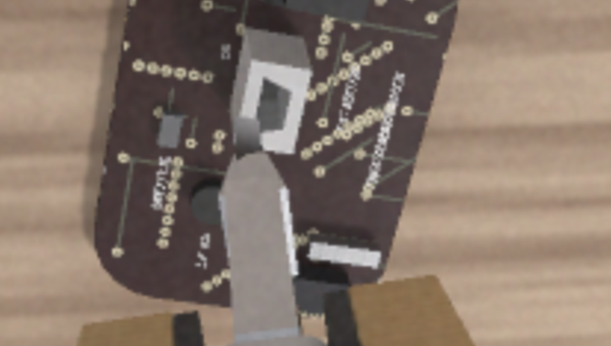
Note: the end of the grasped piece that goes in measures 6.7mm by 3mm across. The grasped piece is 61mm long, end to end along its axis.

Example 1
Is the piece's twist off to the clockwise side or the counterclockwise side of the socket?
counterclockwise

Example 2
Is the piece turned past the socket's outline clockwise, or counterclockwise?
counterclockwise

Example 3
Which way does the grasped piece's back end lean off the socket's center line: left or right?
left

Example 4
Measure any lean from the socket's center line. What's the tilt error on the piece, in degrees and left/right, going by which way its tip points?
2° right

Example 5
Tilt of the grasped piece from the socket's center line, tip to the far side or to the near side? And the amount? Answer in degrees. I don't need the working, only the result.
near side, 4°

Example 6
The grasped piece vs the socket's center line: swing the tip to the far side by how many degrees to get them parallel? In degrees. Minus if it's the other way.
4

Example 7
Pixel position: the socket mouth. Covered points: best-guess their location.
x=272, y=108

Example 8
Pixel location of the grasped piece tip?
x=248, y=133

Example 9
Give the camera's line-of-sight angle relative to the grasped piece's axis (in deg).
30°

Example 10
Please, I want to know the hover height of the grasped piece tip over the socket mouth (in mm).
8.0 mm

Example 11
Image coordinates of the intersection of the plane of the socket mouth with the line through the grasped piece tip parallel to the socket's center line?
x=243, y=106
